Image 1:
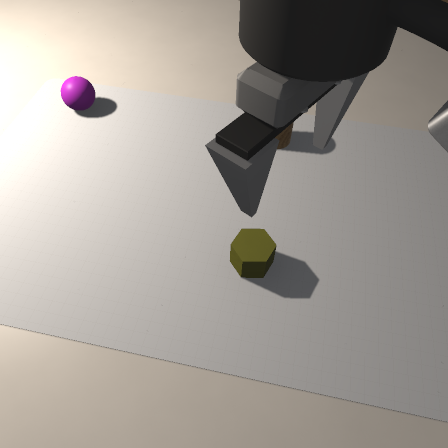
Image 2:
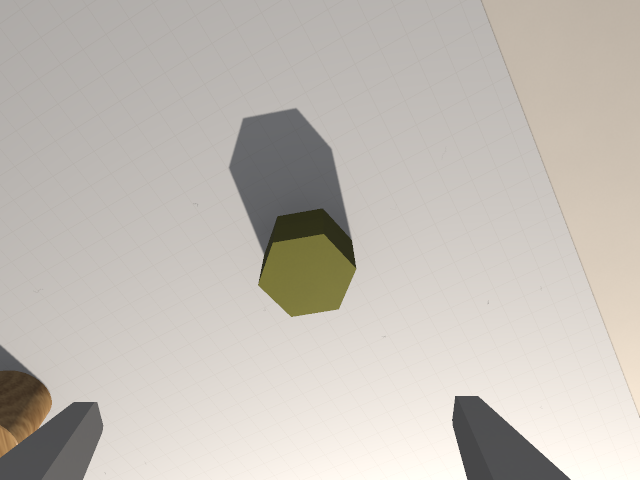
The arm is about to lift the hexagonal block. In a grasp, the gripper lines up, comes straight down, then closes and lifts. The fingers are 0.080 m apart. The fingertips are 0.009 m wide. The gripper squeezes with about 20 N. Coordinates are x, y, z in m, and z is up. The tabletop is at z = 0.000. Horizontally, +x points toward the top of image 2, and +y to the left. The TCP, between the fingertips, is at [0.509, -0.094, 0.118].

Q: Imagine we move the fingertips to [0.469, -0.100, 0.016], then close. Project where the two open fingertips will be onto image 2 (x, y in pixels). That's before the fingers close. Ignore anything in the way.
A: [219, 312] and [400, 309]

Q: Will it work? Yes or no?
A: No

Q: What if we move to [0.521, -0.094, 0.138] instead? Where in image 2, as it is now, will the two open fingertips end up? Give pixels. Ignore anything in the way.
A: [45, 443] and [488, 436]

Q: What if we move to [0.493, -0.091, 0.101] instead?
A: [125, 414] and [421, 410]

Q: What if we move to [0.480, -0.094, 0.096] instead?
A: [147, 436] and [424, 431]

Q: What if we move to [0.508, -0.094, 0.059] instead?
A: [168, 284] and [409, 281]

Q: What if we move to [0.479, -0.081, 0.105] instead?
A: [90, 461] and [381, 456]
